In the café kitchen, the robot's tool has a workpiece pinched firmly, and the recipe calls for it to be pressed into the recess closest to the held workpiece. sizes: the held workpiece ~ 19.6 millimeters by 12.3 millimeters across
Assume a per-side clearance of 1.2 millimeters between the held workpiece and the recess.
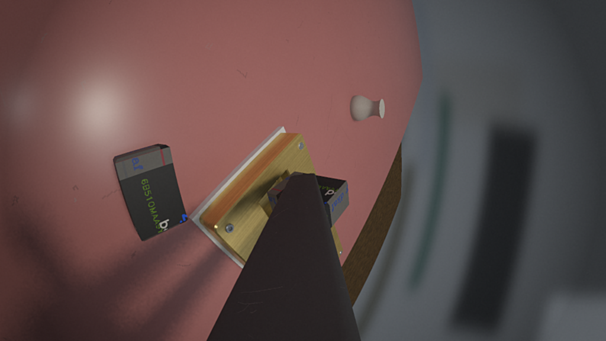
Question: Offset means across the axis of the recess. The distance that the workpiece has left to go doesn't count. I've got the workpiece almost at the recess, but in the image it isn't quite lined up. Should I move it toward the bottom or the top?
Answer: bottom
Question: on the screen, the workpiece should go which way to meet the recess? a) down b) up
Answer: a
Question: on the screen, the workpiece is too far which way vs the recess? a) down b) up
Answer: b
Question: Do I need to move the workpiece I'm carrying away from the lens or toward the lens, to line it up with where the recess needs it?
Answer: I need to move it away from the lens.
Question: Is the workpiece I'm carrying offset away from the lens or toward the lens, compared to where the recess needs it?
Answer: It's offset toward the lens.
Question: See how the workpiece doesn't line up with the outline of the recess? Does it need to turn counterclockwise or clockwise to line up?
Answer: counterclockwise
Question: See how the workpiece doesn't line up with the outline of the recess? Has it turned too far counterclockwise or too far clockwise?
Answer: clockwise
